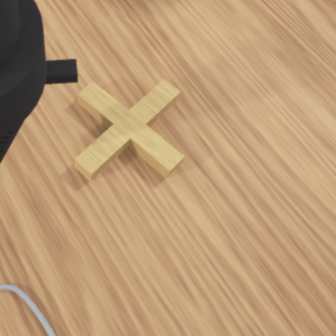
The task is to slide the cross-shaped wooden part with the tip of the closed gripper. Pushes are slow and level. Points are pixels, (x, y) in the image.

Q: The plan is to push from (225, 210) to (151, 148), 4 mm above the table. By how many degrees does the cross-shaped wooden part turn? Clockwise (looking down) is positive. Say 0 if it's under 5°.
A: 0
